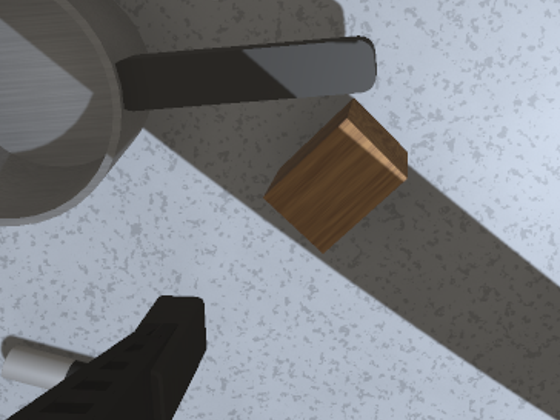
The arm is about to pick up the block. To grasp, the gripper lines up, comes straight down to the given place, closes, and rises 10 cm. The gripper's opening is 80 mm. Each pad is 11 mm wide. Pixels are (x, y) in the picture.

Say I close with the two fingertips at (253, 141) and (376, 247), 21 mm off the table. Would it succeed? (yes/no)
yes
